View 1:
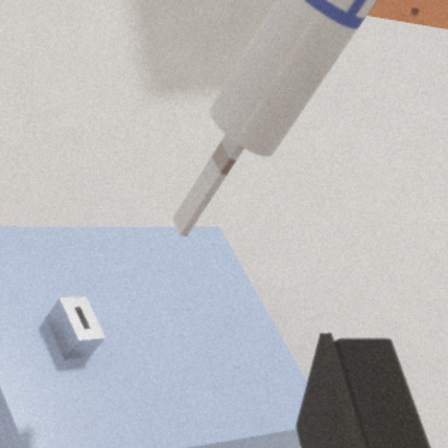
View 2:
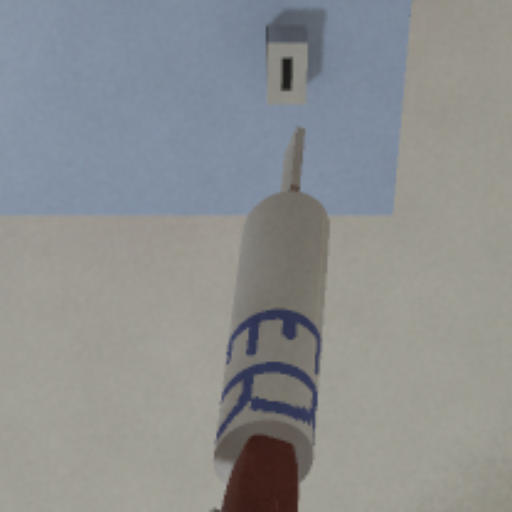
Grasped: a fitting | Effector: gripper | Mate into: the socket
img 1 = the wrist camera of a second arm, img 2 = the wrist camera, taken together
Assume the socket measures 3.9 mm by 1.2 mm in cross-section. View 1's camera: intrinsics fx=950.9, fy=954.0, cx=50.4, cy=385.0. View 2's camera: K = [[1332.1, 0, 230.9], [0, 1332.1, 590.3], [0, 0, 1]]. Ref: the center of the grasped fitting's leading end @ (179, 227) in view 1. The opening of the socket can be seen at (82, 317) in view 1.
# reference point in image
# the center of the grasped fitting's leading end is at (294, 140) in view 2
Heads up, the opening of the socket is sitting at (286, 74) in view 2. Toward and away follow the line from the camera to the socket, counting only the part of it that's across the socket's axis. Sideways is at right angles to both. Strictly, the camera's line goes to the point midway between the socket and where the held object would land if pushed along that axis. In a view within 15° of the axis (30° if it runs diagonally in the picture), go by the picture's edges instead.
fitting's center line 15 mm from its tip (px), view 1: (245, 124)
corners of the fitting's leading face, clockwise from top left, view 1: (172, 218), (178, 220), (186, 237), (179, 235)
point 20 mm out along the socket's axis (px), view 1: (153, 225)
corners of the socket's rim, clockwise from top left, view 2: (282, 57), (292, 57), (291, 90), (281, 90)
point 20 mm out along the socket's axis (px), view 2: (291, 155)
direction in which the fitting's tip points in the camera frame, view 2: [0.09, -0.82, 0.56]
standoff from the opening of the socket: 23.8 mm
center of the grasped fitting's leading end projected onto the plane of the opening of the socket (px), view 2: (289, 43)
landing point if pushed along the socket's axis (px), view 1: (91, 338)

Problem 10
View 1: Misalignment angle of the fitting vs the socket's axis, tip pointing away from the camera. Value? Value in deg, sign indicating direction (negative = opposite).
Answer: -10

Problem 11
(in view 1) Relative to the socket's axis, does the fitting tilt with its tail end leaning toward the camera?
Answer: no

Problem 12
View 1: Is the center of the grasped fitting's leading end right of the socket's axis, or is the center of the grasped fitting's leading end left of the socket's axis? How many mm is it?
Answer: right, 2.8 mm

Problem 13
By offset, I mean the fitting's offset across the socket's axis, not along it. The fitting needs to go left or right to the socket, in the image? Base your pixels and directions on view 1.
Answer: Left

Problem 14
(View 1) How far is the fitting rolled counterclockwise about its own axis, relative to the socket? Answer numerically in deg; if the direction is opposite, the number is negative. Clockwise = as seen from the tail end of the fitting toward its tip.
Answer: -19

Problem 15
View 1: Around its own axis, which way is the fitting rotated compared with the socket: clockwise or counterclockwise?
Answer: clockwise

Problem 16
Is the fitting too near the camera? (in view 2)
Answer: Yes

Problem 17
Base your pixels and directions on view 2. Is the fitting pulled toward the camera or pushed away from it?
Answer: pulled
